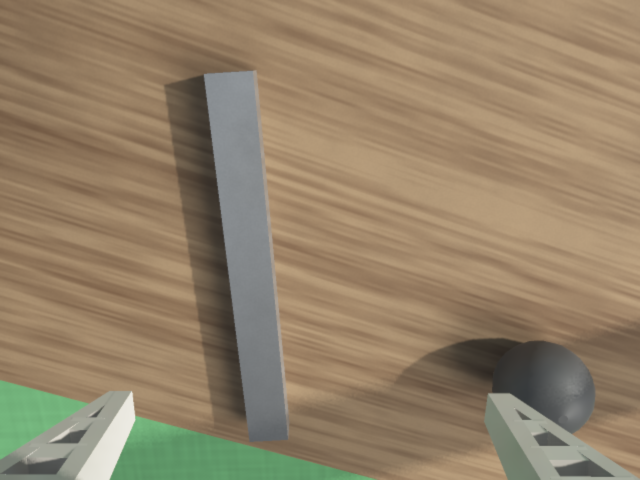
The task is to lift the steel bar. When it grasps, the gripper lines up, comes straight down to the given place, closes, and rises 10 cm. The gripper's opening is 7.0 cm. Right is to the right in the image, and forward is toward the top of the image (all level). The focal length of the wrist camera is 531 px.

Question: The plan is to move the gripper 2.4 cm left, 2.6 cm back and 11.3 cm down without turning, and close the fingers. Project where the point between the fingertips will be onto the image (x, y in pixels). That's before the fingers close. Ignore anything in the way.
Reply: (254, 291)

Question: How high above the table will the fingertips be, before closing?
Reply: 1.6 cm

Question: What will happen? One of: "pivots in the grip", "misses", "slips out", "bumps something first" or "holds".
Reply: misses
